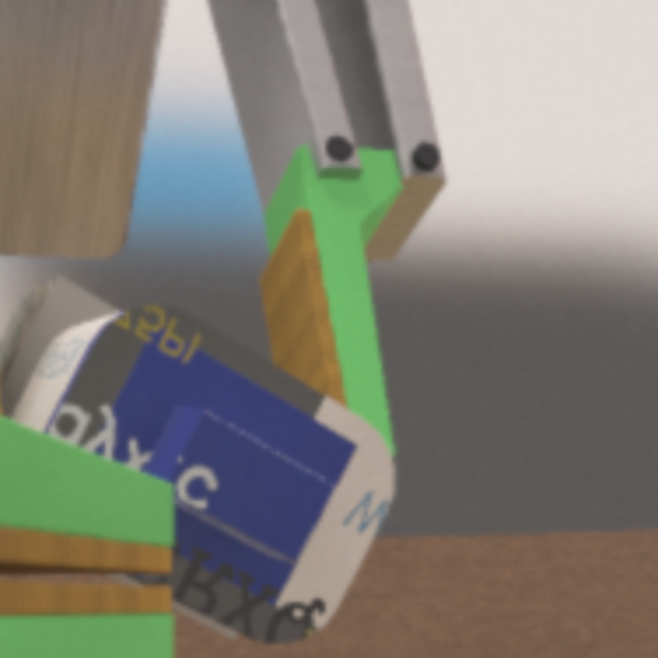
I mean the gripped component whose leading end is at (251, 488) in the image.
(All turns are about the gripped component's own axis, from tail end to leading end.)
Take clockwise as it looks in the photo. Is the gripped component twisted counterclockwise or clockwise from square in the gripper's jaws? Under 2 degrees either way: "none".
Clockwise

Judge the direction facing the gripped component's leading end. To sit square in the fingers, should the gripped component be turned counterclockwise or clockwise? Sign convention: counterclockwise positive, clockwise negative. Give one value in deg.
29

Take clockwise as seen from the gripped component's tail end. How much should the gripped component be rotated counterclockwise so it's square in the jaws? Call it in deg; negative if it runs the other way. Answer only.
-29

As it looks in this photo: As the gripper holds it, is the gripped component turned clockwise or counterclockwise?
Clockwise
